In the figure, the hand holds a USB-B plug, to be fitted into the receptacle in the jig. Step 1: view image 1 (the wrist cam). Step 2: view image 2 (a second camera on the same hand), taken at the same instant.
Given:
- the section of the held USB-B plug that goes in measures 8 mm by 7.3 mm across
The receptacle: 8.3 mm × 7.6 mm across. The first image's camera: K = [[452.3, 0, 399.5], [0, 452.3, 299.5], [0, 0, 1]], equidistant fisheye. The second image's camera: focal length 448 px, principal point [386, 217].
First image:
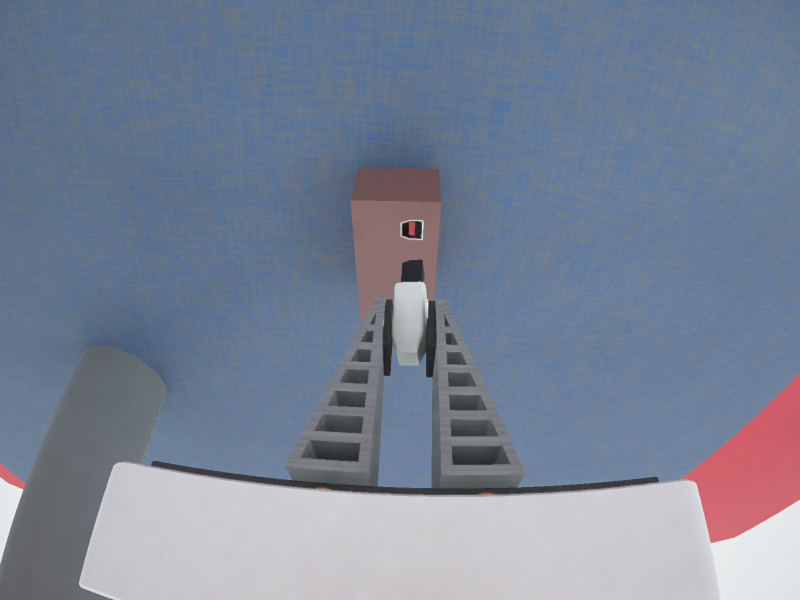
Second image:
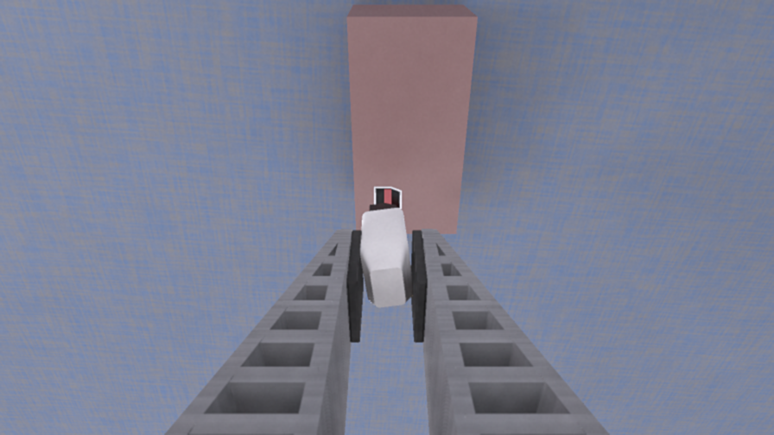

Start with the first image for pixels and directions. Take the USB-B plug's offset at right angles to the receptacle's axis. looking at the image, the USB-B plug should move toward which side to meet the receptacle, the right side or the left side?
the left side
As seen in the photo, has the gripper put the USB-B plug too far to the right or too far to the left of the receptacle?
It has put it too far to the right.
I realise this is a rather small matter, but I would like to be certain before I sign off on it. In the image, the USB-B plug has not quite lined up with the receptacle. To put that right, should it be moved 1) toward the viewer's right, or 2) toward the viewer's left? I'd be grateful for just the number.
2
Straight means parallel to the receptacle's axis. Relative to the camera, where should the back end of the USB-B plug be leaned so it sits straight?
Toward the camera
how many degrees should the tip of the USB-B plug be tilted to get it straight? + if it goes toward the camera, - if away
-9°
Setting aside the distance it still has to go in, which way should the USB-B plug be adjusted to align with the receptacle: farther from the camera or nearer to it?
Nearer
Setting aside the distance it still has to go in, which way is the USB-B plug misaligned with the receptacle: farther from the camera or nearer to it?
Farther
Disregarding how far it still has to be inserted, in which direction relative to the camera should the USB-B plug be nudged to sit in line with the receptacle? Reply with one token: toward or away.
toward
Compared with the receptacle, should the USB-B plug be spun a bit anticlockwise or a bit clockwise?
clockwise
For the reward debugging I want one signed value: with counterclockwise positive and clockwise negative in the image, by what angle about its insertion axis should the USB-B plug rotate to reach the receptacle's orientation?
-7°
